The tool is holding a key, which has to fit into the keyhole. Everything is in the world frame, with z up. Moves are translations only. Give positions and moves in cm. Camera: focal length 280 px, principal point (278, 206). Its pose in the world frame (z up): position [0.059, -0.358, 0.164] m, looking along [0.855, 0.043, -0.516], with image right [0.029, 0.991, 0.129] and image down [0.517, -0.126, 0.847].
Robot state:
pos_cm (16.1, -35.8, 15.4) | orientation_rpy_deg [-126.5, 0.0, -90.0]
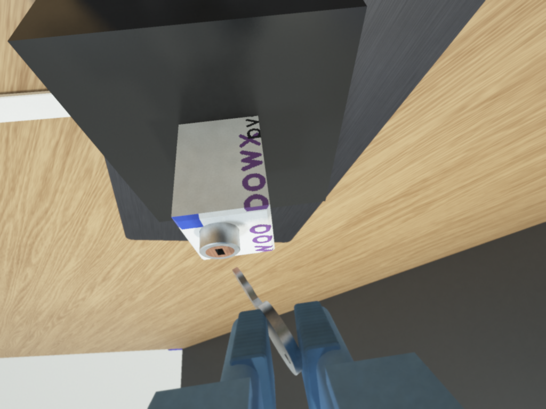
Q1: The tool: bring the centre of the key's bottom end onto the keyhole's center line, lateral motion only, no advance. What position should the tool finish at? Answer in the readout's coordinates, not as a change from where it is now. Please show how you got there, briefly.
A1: Now at (16.1, -35.8, 15.4)
Move by (-0.2, -0.6, 0.0)
x: 16.1 - 0.2 = 15.9
y: -35.8 - 0.6 = -36.4
z: 15.4 + 0.0 = 15.4
=> (15.9, -36.4, 15.4)
